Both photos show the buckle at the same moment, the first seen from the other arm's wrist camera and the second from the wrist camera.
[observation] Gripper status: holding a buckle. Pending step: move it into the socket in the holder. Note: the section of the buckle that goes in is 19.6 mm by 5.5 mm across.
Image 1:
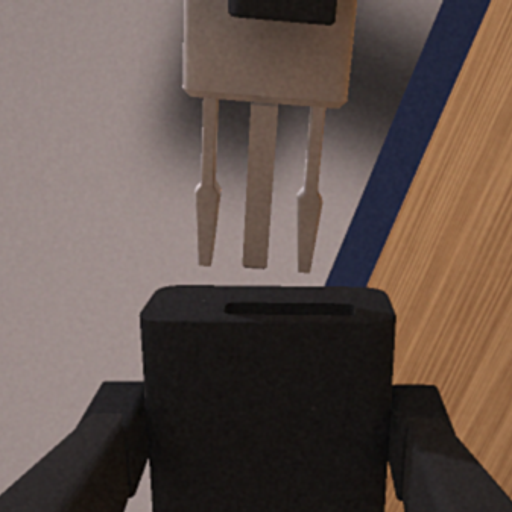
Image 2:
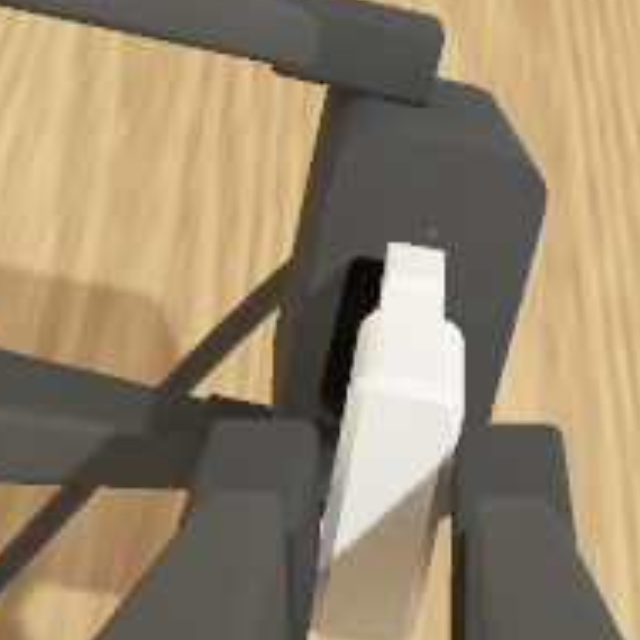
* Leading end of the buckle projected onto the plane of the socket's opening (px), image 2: [396, 309]

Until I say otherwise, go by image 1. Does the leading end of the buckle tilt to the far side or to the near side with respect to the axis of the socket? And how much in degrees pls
Far side, 5°

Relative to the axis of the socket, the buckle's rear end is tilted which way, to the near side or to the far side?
Near side
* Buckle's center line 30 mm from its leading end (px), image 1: [267, 64]
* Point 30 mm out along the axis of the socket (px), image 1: [291, 112]

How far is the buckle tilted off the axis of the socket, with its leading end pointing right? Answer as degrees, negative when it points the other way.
-4

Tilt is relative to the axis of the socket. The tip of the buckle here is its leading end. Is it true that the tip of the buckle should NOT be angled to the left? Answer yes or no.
yes
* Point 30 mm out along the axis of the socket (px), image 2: [375, 472]
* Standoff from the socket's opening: 6.7 mm

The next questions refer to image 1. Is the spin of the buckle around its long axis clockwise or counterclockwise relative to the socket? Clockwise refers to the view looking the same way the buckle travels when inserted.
Counterclockwise
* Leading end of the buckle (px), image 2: [400, 330]
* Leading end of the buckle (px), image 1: [254, 264]

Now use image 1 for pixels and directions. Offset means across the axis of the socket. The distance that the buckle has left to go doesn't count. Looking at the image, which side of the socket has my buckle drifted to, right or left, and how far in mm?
Left, 5.6 mm

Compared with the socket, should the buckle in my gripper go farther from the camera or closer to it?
It should go closer to the camera.

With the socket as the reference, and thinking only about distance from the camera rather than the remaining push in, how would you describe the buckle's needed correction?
Closer to the camera
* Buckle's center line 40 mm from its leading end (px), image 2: [383, 522]
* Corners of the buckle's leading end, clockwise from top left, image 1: [201, 255], [308, 262], [310, 273], [198, 265]

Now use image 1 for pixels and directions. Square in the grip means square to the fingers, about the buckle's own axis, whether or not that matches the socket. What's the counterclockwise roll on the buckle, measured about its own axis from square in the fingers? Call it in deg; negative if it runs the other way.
-10
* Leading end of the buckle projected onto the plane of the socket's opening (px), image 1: [255, 304]
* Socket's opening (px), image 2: [361, 357]
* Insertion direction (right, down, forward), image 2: [-0.07, -0.36, 0.93]
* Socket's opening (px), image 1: [289, 308]

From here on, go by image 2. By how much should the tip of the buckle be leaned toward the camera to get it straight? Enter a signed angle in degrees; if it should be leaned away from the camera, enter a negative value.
-2°

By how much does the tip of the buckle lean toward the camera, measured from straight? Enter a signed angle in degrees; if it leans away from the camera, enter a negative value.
2°
